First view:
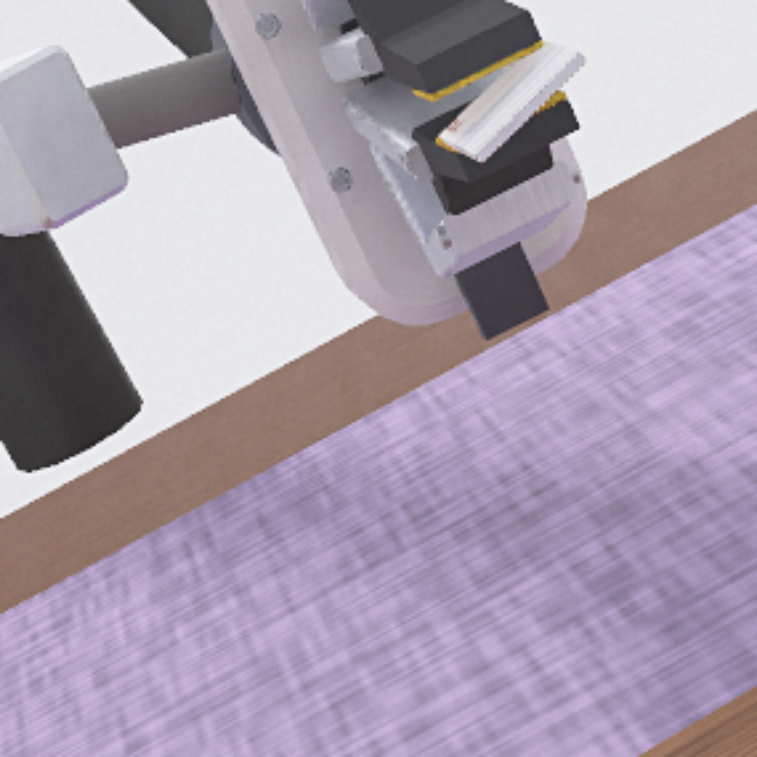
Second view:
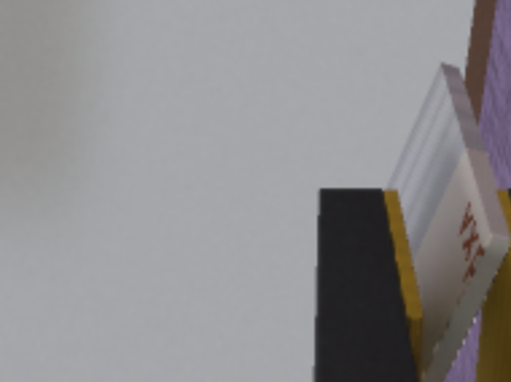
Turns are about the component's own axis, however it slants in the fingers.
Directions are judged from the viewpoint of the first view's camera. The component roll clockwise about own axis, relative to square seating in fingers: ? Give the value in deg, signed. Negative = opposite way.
-18

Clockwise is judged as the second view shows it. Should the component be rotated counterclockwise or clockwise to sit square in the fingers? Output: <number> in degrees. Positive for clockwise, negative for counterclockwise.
-18

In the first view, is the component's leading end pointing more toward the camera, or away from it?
Toward

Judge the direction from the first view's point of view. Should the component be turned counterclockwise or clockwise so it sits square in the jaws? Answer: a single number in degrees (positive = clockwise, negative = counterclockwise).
+18

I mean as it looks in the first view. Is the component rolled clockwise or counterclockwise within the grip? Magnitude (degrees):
Counterclockwise, 18°
